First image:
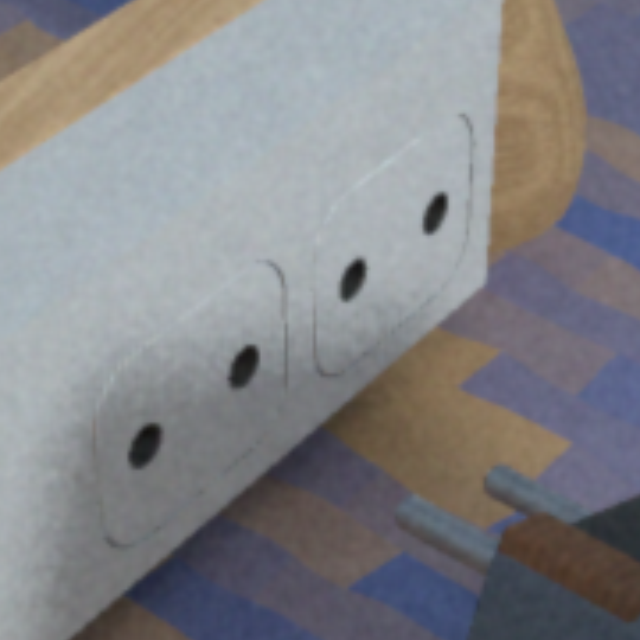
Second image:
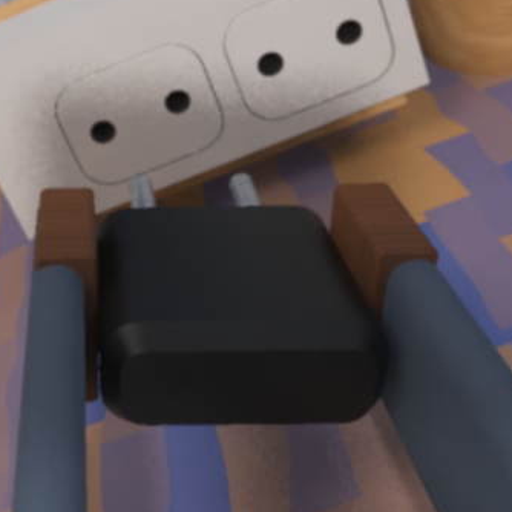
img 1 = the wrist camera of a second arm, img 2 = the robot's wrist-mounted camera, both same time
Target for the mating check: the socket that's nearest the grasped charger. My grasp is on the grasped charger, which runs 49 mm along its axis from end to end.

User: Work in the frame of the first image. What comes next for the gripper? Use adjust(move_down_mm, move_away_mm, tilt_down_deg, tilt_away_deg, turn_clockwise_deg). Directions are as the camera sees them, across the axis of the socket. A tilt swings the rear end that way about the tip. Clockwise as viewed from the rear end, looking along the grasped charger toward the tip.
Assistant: adjust(4.5, -3.5, -2, 2, -22)
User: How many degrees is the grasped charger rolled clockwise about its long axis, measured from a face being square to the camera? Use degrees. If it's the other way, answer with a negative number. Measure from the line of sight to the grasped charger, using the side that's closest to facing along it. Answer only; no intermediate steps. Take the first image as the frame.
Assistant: -26.3
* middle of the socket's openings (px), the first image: [195, 405]
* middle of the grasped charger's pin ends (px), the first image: [449, 493]
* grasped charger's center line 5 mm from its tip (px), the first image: [482, 511]
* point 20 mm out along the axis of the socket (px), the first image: [324, 471]
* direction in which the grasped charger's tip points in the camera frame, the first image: [-0.80, -0.47, 0.38]
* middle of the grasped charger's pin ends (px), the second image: [190, 183]
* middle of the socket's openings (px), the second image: [140, 117]
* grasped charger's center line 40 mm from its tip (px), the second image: [232, 337]
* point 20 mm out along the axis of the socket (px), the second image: [152, 158]
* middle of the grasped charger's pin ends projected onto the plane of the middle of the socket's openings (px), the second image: [162, 106]
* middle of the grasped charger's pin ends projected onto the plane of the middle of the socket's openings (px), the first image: [224, 380]
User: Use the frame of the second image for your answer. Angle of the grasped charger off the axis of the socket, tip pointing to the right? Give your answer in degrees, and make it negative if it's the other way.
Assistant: 2.7
